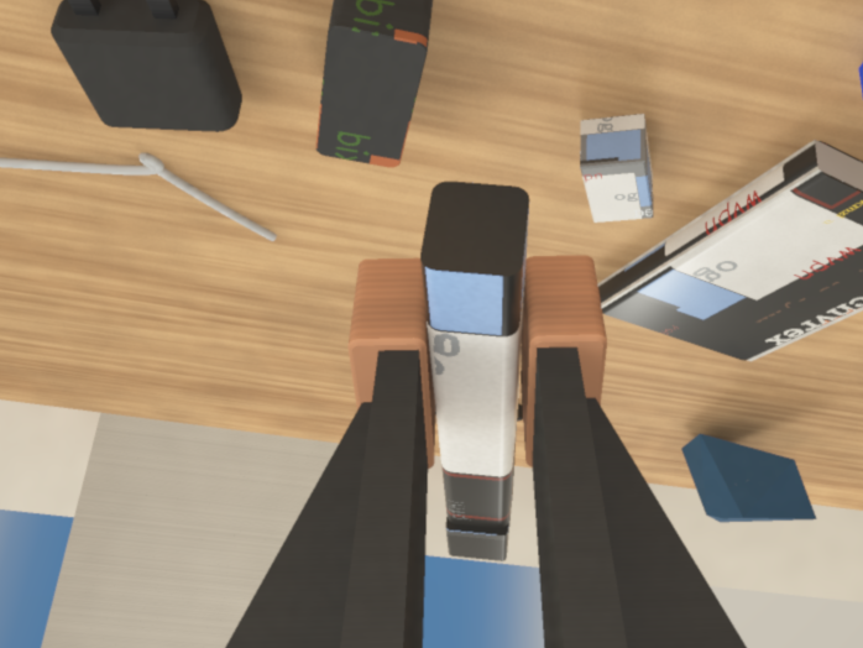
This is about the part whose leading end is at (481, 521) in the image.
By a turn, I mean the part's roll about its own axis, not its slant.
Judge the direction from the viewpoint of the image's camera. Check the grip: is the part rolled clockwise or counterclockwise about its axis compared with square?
clockwise
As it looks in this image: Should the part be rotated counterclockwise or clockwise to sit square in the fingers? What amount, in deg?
7 degrees counterclockwise
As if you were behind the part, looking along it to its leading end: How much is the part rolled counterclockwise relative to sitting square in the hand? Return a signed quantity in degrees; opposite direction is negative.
-7
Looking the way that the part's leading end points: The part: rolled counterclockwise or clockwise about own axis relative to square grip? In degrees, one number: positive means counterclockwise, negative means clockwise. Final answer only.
-7
